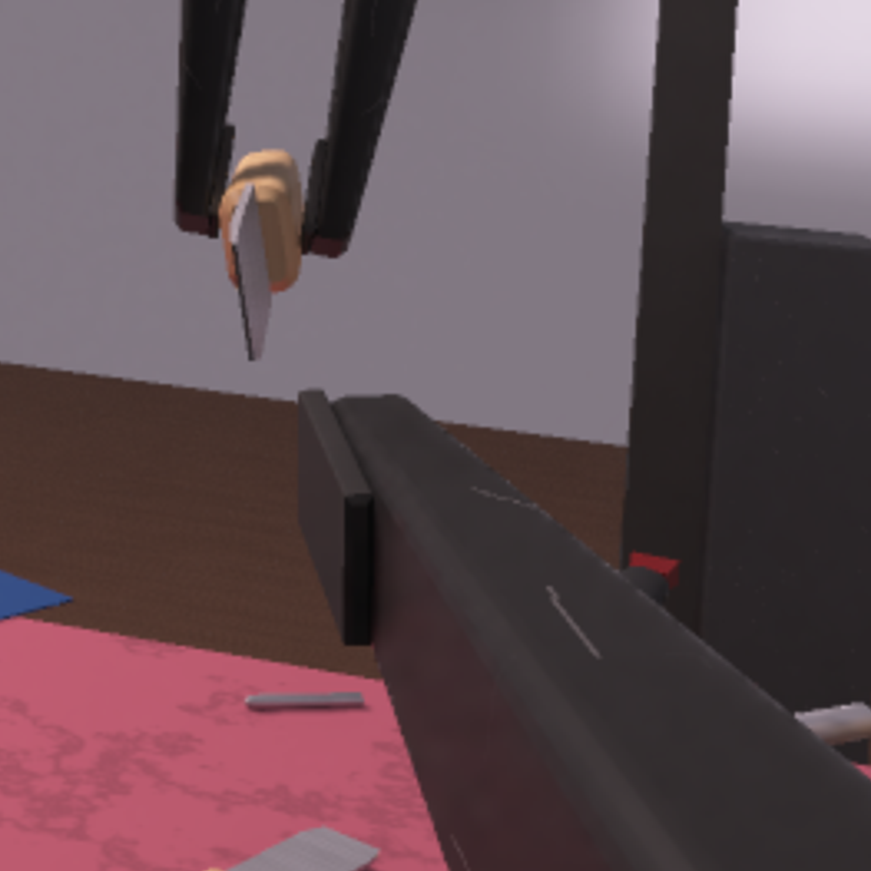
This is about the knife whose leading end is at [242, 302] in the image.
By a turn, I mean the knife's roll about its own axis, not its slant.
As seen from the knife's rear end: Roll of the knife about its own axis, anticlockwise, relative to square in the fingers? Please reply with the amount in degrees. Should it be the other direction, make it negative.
-18
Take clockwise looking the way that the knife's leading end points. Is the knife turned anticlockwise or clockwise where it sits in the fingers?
clockwise
